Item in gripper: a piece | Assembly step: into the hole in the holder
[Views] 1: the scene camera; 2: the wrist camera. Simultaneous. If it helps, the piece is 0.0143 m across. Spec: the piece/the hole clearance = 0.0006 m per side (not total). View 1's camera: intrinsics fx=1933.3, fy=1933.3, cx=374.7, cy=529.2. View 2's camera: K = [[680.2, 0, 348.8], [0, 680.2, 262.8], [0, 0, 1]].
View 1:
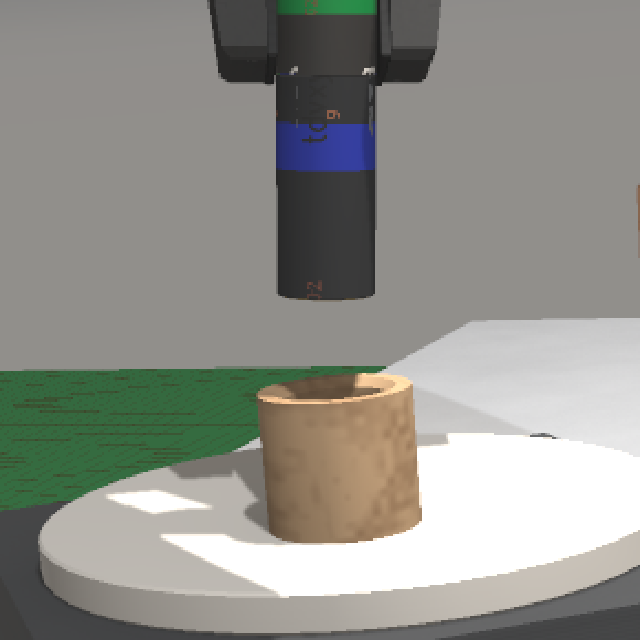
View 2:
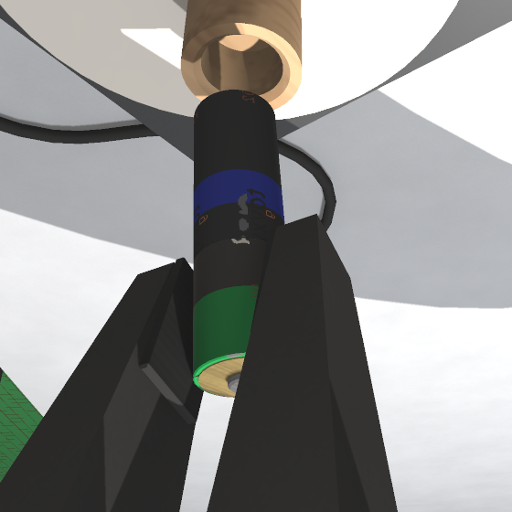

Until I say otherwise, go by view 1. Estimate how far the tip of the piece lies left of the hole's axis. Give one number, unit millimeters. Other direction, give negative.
0.0
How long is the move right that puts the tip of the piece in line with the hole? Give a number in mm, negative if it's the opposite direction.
0.0
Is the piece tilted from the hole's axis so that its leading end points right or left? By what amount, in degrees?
Left, 5 degrees
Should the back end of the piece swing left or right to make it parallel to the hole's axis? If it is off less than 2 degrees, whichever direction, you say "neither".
Left
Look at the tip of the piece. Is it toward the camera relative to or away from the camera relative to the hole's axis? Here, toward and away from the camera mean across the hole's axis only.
Away
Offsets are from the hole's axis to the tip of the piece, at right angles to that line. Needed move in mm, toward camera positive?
1.7 mm
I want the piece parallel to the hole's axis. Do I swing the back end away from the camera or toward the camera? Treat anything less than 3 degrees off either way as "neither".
neither
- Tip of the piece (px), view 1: [326, 295]
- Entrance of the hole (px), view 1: [334, 388]
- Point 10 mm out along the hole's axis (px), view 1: [328, 320]
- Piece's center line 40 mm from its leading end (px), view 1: [325, 10]
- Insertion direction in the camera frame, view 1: [0.08, 0.96, 0.25]
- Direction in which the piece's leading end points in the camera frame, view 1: [-0.01, 0.97, 0.24]
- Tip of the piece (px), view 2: [235, 118]
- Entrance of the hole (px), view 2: [242, 72]
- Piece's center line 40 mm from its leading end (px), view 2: [243, 315]
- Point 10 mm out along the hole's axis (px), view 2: [240, 111]
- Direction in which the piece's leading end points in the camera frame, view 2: [-0.12, -0.83, 0.55]
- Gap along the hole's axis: 13.4 mm
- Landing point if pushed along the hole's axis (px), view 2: [238, 65]
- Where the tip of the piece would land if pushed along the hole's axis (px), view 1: [333, 386]
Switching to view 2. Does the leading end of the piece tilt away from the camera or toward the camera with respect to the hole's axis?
Away
